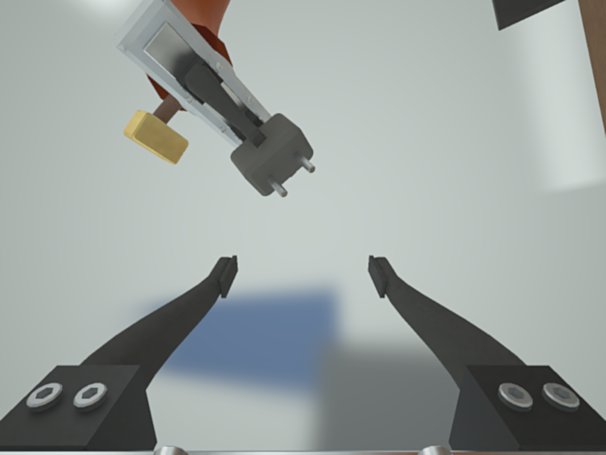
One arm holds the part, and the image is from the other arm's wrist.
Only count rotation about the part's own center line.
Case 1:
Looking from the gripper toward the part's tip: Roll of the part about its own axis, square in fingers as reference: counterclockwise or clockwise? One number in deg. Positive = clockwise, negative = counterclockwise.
-7
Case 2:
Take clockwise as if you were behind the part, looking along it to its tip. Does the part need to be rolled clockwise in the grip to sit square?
yes
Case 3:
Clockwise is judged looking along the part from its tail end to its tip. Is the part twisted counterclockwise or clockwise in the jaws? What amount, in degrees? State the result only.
7° counterclockwise
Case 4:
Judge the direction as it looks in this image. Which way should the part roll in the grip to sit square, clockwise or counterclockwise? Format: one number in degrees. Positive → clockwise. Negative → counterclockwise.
-7
